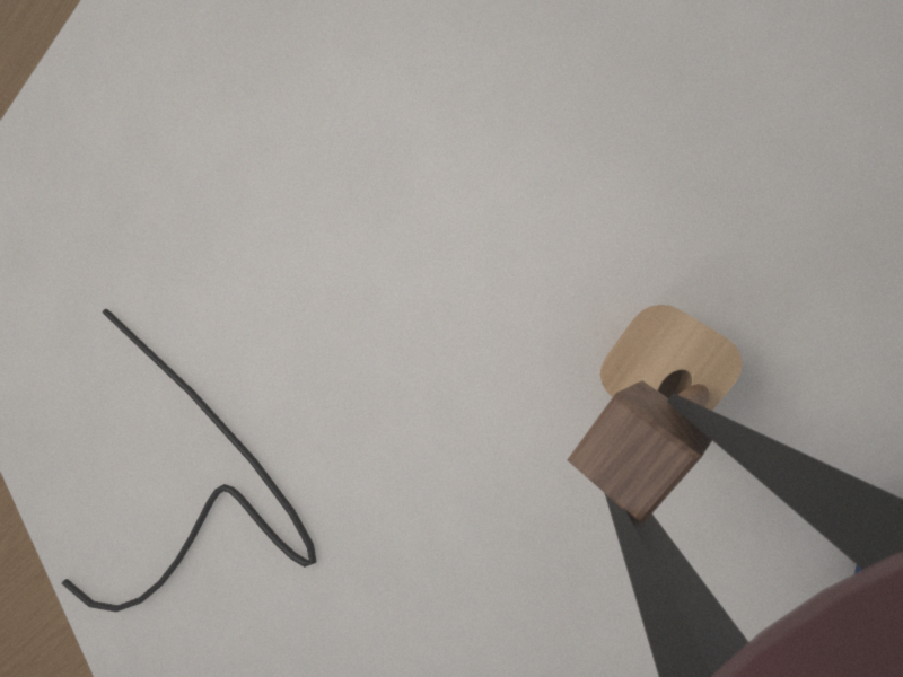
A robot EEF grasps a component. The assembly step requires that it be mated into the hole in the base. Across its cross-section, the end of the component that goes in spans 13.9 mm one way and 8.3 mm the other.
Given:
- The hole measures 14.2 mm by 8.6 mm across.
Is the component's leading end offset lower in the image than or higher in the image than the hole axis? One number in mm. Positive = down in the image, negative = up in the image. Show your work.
Leading end at (691, 401), hole at (674, 388)
Gap along the axis ≈ 3.4 mm
Pushed straight in, it lands at (690, 400)
Its miss has a component of 11.3 px down in the image
Scale that way ≈ 2.96 px/mm
Offset = 11.3 / 2.96 = 3.8 mm
So: 3.8
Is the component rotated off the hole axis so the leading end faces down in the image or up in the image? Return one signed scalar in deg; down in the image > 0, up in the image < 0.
-3
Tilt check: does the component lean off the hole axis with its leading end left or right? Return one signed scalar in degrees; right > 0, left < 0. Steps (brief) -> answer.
Leading end at (691, 401)
50 mm back along its center line: (655, 434)
If it were straight, that would be at (721, 430)
The difference has a component of 65.5 px left
At about 4.68 px/mm, that's 65.5 / 4.68 = 14.0 mm
Its tail end leans asin(14.0 / 50) = 16° that way, so its leading end points right
So: 16
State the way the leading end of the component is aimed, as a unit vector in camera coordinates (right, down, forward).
[0.59, -0.06, 0.81]
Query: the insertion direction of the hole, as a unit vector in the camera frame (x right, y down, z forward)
[0.34, -0.01, 0.94]
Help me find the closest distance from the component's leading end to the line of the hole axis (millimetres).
6.2
